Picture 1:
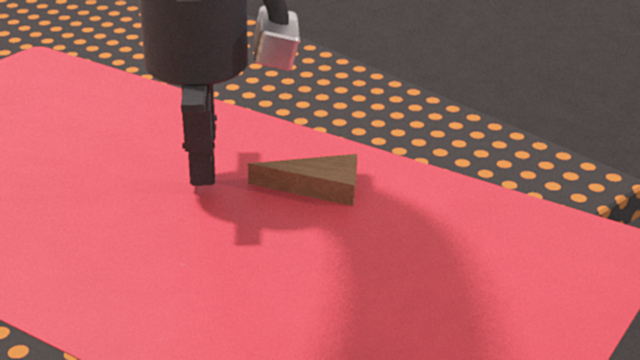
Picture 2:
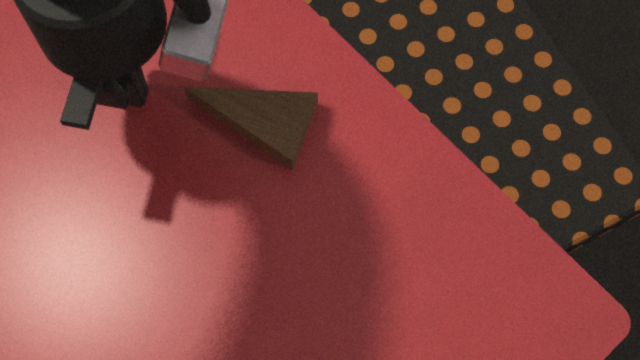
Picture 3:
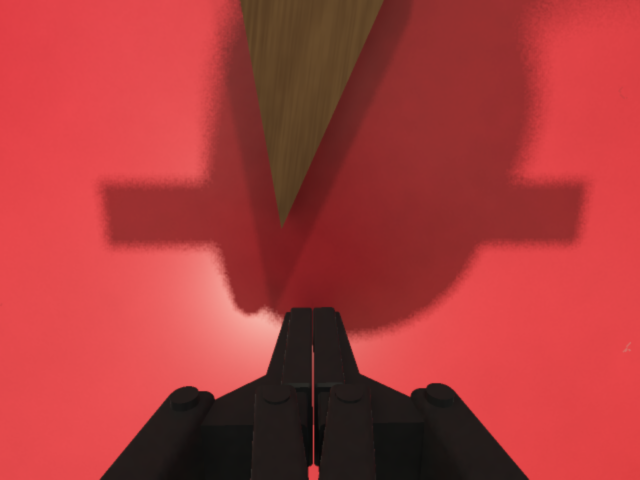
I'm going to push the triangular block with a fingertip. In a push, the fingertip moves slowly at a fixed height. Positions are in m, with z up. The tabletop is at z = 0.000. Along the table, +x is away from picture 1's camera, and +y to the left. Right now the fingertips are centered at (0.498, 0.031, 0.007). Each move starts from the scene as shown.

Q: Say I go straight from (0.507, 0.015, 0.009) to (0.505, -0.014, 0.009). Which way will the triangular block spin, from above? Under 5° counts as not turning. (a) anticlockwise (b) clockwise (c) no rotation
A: c

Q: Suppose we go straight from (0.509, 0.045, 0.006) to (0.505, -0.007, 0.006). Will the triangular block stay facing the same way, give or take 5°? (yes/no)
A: yes

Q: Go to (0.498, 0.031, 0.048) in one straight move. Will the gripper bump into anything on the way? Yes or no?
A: No
